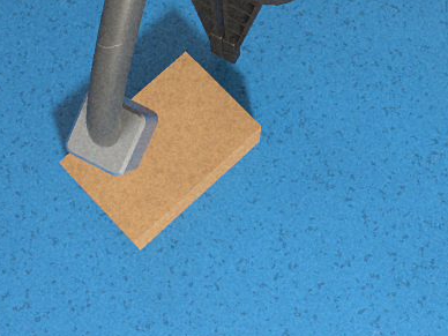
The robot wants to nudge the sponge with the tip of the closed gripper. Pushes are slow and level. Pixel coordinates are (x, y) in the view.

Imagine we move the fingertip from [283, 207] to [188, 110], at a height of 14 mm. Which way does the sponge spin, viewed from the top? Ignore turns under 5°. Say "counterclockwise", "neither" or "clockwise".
counterclockwise
